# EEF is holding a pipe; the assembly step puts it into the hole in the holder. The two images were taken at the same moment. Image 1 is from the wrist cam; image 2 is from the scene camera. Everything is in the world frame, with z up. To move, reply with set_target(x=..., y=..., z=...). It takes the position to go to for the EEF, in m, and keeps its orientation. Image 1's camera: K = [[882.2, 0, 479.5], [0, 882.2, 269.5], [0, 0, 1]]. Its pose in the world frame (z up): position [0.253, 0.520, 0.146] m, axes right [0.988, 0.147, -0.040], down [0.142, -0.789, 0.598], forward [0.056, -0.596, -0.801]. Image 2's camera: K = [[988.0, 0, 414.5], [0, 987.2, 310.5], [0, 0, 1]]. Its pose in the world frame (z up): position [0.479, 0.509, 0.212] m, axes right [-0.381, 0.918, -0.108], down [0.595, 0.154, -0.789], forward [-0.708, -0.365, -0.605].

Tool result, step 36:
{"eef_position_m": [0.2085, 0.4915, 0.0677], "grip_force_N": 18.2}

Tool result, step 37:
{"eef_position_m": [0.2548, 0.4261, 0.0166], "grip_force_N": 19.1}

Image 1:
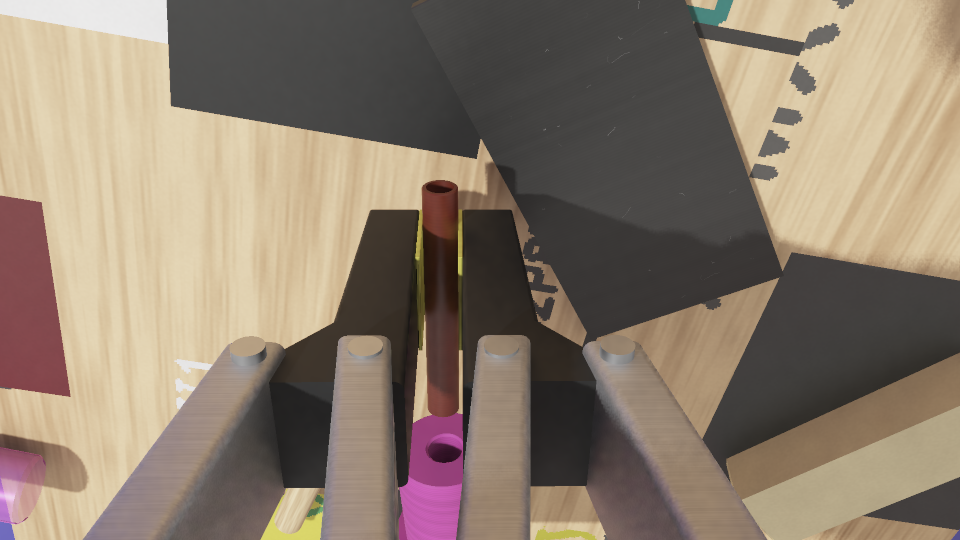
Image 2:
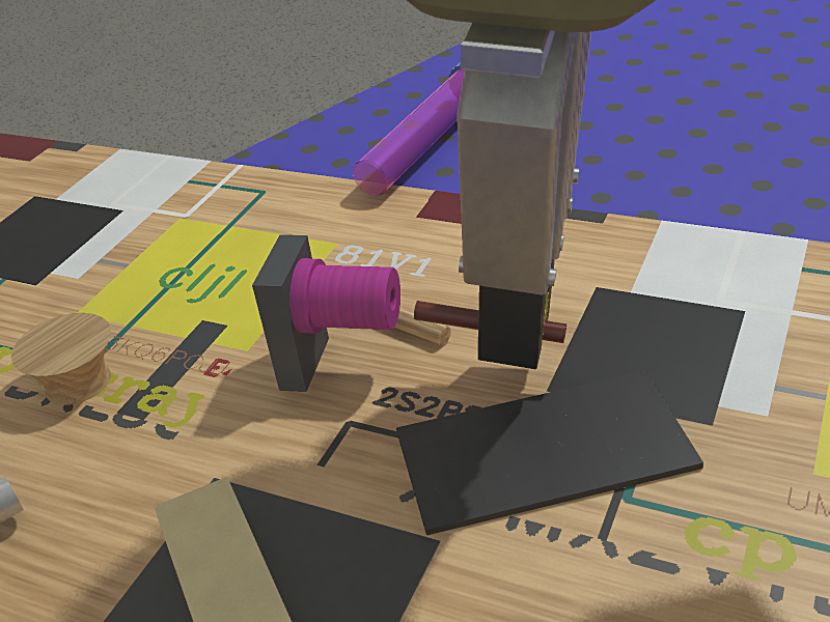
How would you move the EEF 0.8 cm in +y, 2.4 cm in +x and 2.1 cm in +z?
set_target(x=0.2788, y=0.4341, z=0.0376)
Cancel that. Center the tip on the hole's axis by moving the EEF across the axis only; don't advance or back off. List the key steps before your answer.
Now at [0.2548, 0.4261, 0.0166]
Move by [0.0002, 0.0000, 0.0044]
x: 0.2548 + 0.0002 = 0.2550
y: 0.4261 + 0.0000 = 0.4261
z: 0.0166 + 0.0044 = 0.0210
=> set_target(x=0.2550, y=0.4261, z=0.0210)
